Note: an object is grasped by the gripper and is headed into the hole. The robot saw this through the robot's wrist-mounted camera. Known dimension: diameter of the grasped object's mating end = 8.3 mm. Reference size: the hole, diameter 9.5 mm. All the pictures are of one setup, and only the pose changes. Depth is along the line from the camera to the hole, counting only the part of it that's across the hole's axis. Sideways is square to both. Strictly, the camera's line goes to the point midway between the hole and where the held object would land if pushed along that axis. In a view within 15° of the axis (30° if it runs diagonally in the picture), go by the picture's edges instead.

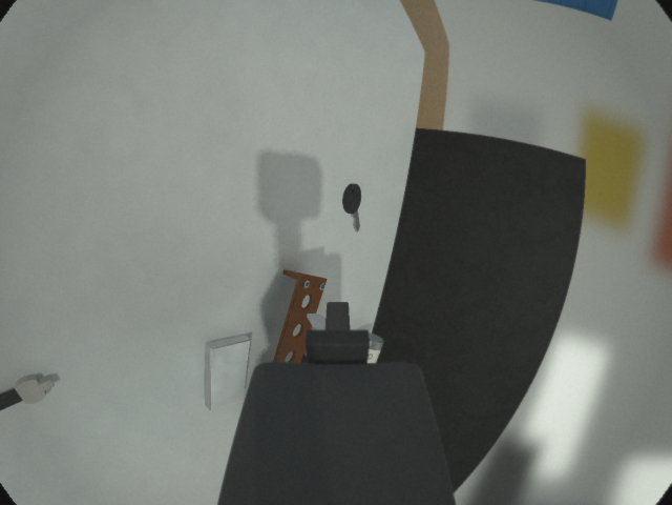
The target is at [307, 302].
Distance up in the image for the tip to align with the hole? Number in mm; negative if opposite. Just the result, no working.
6.9
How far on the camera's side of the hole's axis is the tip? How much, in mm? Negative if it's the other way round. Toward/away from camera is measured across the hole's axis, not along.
6.6

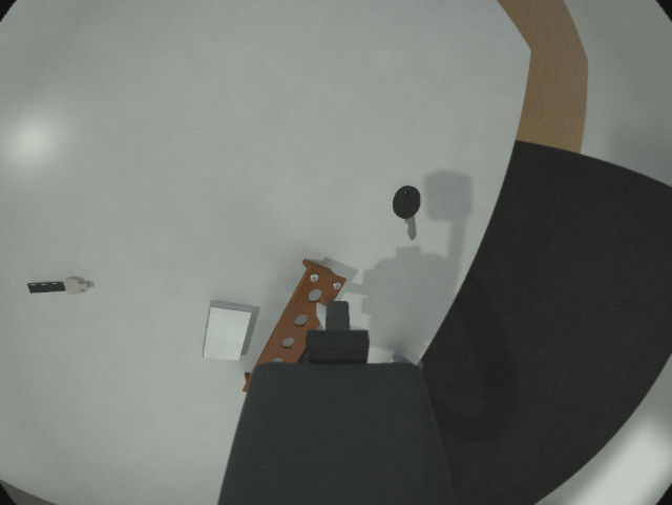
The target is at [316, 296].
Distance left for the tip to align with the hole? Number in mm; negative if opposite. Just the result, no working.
-1.6

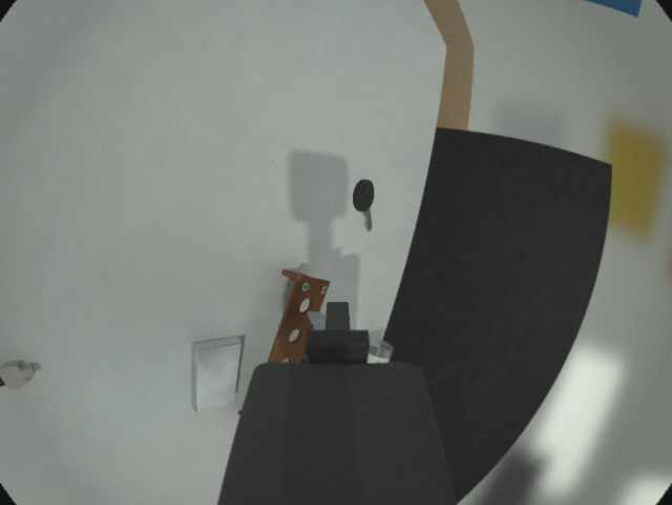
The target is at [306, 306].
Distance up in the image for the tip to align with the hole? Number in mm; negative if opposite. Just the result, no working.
2.7
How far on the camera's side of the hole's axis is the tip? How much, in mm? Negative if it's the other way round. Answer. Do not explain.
-2.9
